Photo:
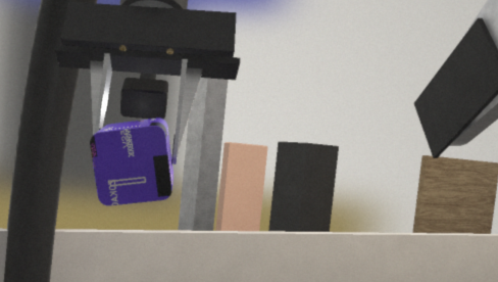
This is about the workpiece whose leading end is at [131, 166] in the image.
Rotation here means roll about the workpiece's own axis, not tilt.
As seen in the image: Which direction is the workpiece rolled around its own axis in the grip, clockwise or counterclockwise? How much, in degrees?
12 degrees counterclockwise
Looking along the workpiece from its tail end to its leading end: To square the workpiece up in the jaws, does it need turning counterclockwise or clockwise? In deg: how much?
12 degrees counterclockwise
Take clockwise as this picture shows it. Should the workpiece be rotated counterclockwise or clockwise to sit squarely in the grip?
clockwise
